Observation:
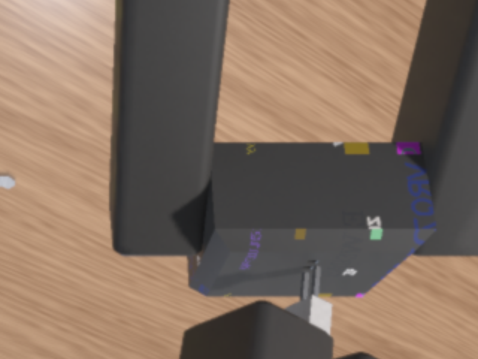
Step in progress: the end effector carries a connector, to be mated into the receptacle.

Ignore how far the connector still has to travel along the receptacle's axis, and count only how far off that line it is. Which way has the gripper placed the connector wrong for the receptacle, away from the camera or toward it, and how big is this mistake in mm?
Away from the camera, 1 mm.
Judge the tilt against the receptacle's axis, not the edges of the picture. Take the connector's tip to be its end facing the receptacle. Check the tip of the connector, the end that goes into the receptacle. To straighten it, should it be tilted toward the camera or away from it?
Toward the camera
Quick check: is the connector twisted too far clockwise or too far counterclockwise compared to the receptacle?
clockwise
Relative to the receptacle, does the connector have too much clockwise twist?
Yes.
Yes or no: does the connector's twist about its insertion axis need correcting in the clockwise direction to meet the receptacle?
No
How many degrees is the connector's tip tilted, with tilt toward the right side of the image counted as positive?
10°
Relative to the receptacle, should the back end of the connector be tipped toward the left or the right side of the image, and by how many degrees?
Toward the right side, 10 degrees
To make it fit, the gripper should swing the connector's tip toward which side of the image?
Left
